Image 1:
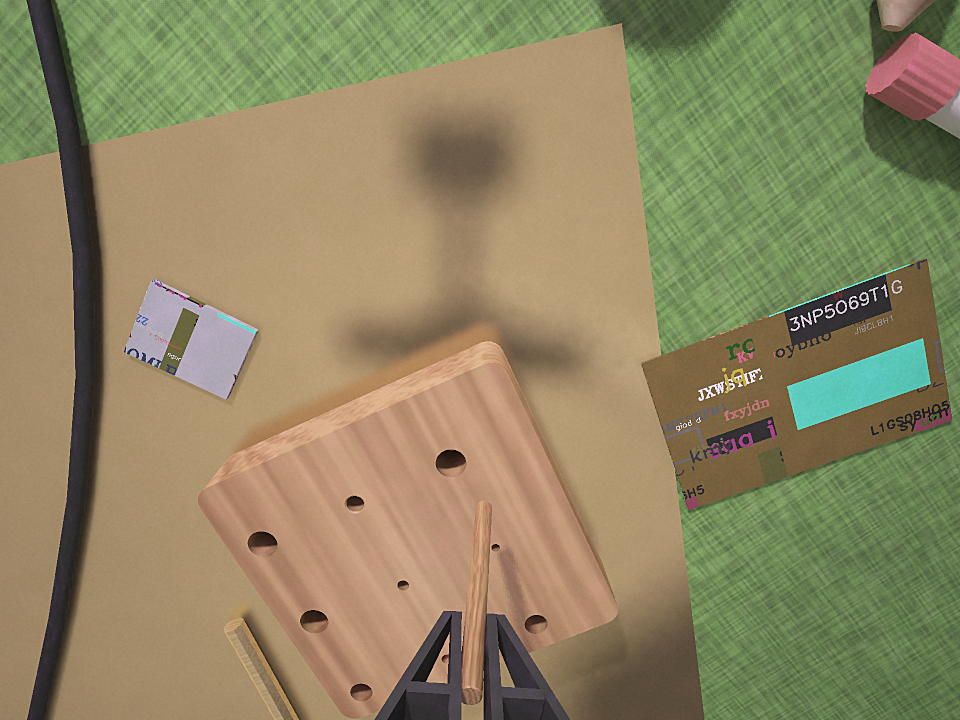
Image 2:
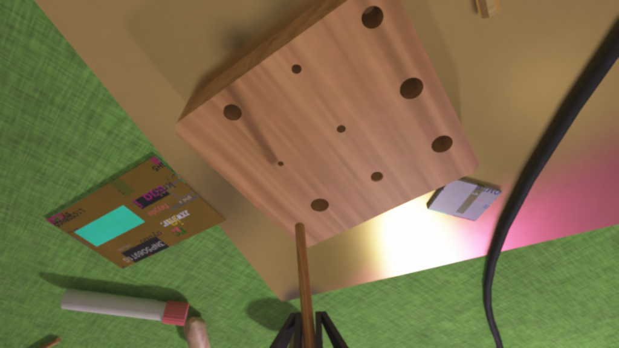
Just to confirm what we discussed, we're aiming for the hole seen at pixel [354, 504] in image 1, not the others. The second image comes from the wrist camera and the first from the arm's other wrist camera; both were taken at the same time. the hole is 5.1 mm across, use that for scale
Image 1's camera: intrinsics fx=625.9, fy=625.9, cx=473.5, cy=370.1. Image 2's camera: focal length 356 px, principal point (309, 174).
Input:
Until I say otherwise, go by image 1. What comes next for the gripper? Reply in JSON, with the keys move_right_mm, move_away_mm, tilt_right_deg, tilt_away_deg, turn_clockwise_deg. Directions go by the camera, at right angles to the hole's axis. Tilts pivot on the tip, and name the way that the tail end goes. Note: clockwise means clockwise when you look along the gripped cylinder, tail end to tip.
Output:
{"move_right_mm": -34.7, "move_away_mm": 13.3, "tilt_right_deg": 4, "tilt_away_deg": 0, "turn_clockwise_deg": 0}
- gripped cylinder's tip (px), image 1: (484, 507)
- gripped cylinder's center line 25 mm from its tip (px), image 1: (479, 565)
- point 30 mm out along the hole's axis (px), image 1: (334, 569)
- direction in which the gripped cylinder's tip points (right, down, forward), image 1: [0.05, -0.31, 0.95]
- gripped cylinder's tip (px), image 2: (299, 225)
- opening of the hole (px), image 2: (376, 176)
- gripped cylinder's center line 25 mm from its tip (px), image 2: (303, 274)
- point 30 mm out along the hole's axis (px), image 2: (389, 227)
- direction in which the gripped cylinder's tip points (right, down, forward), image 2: [-0.09, -0.63, 0.78]
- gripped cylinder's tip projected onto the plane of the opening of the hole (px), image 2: (299, 200)
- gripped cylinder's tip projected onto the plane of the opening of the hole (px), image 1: (482, 478)
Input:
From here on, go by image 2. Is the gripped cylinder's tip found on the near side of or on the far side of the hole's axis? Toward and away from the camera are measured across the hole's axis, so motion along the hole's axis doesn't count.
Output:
far side
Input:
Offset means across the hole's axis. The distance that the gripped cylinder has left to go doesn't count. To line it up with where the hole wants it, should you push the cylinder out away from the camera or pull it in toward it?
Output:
Pull in
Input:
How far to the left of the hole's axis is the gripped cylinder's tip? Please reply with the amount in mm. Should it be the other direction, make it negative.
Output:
36.0
